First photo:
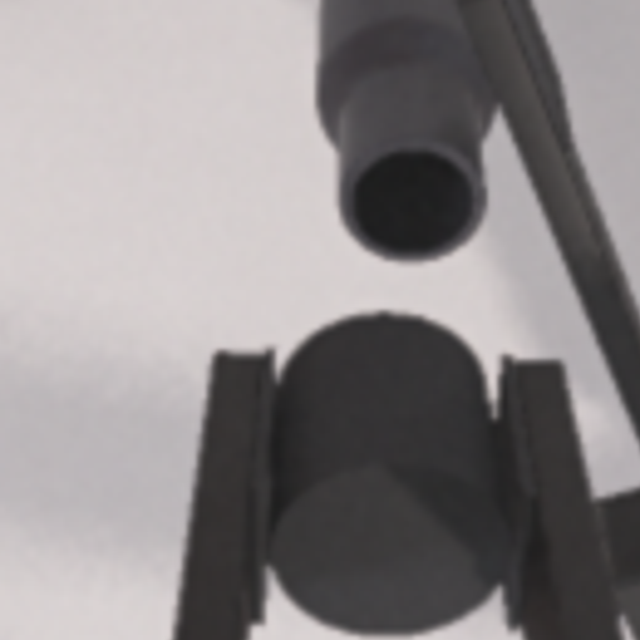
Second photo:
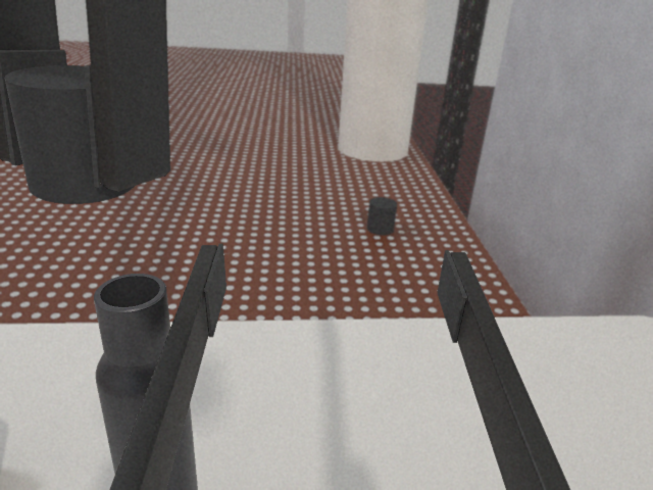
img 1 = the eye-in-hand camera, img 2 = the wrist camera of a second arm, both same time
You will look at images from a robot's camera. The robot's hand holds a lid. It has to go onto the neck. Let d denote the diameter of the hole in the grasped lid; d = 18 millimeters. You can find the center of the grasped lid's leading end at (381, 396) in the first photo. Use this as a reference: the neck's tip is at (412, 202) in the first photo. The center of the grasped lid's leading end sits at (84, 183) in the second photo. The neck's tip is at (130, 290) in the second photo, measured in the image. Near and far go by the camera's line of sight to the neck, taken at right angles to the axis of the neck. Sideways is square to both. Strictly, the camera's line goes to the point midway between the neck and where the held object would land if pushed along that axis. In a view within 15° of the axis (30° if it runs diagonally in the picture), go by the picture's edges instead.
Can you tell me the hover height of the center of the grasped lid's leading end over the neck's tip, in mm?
28.7
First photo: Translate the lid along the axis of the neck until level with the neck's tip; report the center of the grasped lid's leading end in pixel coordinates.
(378, 237)
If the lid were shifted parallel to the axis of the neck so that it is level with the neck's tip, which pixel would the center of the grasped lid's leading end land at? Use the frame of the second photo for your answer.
(104, 296)
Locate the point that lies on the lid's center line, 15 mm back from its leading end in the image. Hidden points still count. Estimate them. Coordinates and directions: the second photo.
(73, 113)
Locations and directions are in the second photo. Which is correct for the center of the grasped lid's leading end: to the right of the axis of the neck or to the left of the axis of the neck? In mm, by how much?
5.9 mm left
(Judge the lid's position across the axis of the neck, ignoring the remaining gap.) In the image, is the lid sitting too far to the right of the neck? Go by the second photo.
No
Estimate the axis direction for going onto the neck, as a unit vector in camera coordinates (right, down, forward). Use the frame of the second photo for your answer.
[-0.06, 0.88, 0.48]
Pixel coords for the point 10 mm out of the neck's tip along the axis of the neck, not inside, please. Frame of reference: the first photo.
(415, 252)
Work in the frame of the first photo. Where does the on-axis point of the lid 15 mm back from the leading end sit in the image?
(387, 499)
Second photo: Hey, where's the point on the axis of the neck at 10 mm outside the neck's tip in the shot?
(125, 255)
